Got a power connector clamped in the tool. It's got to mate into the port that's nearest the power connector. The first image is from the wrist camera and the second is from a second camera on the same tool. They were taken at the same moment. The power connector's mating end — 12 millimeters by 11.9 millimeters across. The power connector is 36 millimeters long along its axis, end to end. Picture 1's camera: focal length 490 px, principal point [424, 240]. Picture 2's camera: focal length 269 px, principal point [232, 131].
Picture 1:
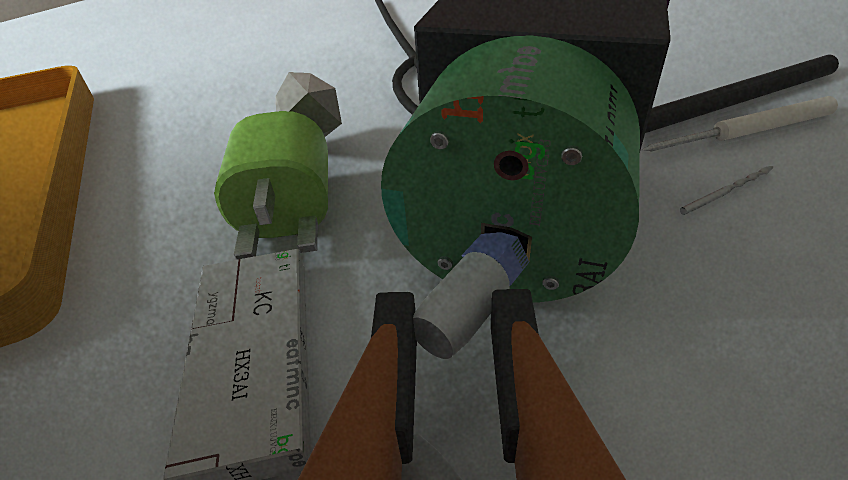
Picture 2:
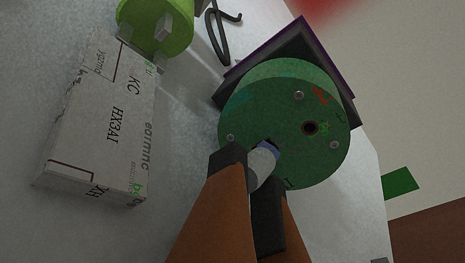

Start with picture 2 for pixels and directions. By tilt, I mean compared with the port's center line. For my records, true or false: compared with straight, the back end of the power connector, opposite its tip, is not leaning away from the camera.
True

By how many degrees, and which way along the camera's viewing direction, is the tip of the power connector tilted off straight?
13.1° away from the camera

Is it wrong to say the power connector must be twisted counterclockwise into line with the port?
Yes

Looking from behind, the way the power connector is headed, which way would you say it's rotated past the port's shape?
Counterclockwise.

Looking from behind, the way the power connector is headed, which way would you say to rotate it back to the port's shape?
Clockwise.

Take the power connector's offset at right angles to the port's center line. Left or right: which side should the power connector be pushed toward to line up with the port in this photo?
left

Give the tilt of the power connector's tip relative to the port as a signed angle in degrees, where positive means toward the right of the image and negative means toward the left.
+13.1°

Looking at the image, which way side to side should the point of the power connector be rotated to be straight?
Left
